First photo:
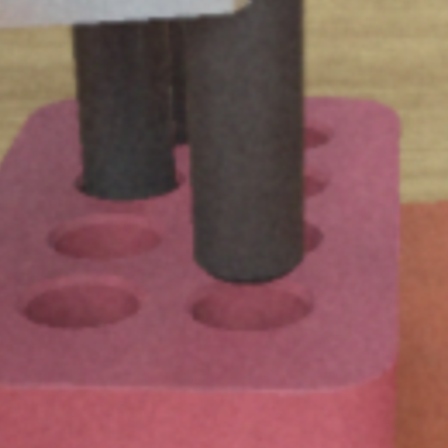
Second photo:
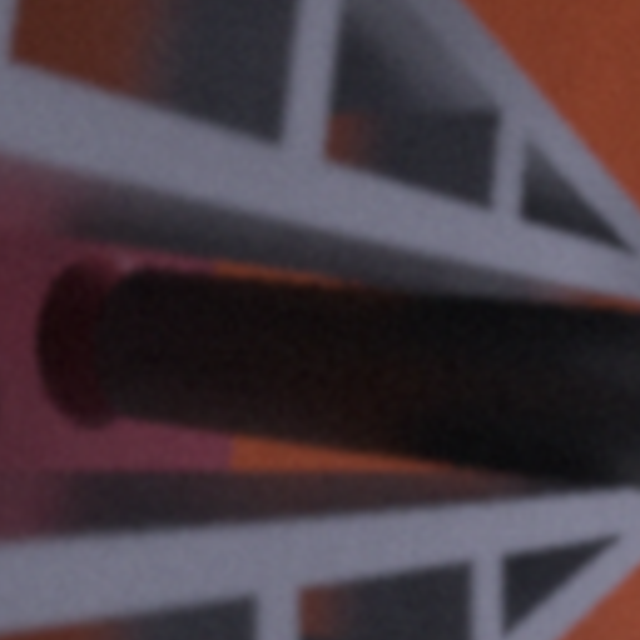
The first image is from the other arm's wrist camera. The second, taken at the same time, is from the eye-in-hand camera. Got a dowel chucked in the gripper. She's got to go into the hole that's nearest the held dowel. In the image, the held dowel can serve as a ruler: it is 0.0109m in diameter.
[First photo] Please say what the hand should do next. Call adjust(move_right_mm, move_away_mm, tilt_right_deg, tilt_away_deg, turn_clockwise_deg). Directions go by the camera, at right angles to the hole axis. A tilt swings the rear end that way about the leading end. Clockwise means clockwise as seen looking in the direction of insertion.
adjust(-0.1, 0.1, 0, 0, 0)
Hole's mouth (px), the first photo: (249, 302)
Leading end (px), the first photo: (249, 266)
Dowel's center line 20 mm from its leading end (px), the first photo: (244, 57)
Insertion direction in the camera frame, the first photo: [0.02, 0.82, 0.58]
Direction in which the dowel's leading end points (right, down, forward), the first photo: [0.03, 0.81, 0.58]
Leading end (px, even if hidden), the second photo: (134, 342)
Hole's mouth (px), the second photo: (97, 337)
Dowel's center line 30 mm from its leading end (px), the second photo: (474, 382)
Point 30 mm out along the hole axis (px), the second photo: (423, 374)
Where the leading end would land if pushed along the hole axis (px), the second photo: (98, 338)
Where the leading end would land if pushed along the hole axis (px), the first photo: (250, 303)
